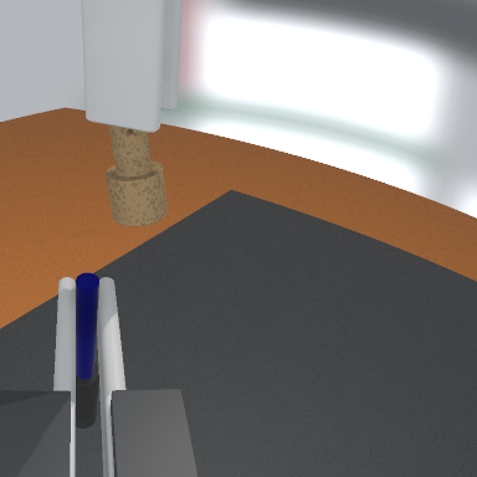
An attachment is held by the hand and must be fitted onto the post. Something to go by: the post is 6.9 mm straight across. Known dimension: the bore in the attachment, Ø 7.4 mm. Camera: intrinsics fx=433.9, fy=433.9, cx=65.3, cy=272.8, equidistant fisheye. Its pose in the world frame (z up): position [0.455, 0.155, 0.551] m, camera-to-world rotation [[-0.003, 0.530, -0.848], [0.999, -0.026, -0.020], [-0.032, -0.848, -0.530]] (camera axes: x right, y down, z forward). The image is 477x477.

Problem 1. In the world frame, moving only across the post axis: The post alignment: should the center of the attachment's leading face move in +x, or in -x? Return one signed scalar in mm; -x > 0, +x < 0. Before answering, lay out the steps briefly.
Move right ≈ -13.7 mm, along [0.13, 0.99, -0.05]
Move away from the camera ≈ -17.8 mm, along [-0.96, 0.14, 0.23]
x: -13.7 × 0.13 + -17.8 × -0.96 = 15.3 mm
So: -15.3

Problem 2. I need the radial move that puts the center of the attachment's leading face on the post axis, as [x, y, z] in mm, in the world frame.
[15.4, -16.1, -3.4]

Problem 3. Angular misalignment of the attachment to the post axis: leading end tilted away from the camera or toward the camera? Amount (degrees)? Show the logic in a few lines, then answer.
If it were straight, the attachment would be seen about 53° from end-on
It's seen about 64° from end-on
Its back end leans 64 - 53 = 11° away from the camera, so its leading end points toward the camera
So: toward, 11°

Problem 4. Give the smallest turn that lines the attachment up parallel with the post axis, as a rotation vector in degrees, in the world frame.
[-10, 12, 2]

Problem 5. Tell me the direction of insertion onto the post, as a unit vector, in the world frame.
[-0.23, -0.02, -0.97]

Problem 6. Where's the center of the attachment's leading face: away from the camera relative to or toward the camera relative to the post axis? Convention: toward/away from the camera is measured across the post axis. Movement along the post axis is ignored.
away

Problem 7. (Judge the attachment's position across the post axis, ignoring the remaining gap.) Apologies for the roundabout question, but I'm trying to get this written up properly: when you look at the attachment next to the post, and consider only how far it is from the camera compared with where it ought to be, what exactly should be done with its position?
Move it closer to the camera

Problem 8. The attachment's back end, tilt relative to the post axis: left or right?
left

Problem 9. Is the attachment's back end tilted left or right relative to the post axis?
left
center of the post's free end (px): (87, 281)
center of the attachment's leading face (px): (140, 213)
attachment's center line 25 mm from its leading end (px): (128, 132)
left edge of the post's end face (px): (75, 280)
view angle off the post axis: 44°
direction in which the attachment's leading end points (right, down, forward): [0.19, 0.82, 0.54]
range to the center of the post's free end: 12.4 cm
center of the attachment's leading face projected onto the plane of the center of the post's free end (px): (136, 243)
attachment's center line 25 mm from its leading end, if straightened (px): (148, 139)
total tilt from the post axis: 16°
